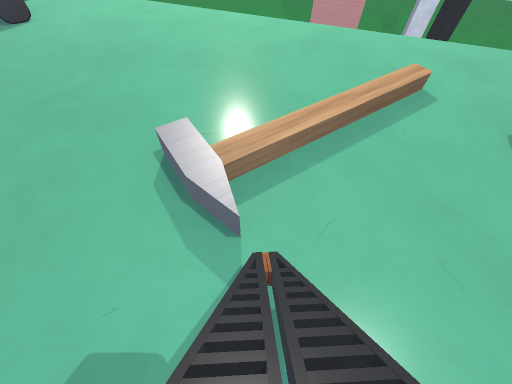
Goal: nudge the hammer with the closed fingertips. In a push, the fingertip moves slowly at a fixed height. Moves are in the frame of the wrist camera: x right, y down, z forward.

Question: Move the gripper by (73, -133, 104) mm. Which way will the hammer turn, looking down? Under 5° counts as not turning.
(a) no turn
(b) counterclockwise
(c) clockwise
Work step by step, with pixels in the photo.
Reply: The push goes from (265, 258) to (336, 90).
In the photo, it goes mostly up.
The center of mass is at (222, 156). Projected to the push's height, it's at (221, 152).
The push's line passes right of the center of mass.
Pushing up, right of the center of mass, turns it counterclockwise.
Answer: b
